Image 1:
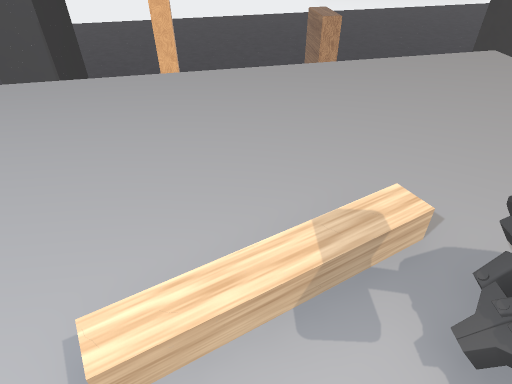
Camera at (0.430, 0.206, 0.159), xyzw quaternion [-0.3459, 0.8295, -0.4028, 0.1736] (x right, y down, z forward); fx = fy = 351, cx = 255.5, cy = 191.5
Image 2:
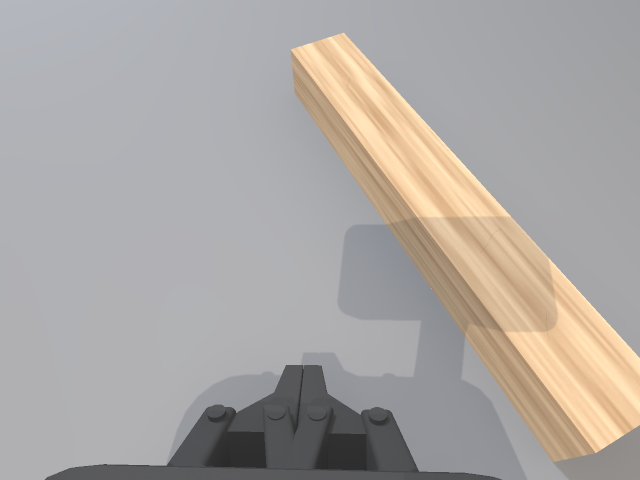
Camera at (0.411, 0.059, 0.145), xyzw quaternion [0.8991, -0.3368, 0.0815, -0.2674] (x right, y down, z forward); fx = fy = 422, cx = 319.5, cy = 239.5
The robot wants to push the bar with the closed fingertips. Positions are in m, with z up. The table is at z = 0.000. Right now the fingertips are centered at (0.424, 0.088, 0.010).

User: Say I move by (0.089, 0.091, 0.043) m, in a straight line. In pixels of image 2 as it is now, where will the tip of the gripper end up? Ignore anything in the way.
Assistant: (325, 24)

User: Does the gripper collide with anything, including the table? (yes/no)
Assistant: no

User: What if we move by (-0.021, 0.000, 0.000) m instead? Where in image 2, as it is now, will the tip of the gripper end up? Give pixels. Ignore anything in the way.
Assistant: (250, 440)
